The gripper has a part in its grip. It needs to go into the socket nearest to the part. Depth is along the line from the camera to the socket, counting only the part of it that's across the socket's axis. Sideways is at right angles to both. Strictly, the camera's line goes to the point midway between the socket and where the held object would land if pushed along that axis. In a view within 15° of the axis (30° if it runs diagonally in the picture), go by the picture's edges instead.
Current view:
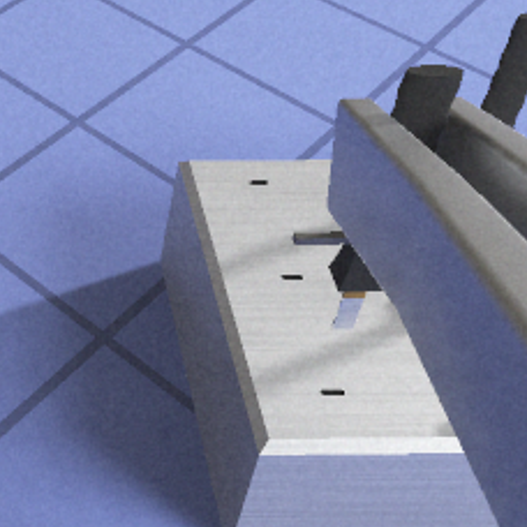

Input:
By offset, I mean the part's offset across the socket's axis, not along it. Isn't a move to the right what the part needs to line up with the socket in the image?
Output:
Yes
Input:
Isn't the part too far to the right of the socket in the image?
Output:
No
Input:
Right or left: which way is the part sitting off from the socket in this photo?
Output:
left
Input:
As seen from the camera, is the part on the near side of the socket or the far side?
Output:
far
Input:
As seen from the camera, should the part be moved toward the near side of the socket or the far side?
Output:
near
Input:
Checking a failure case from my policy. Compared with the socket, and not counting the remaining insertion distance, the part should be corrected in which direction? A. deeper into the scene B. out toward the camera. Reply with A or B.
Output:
B
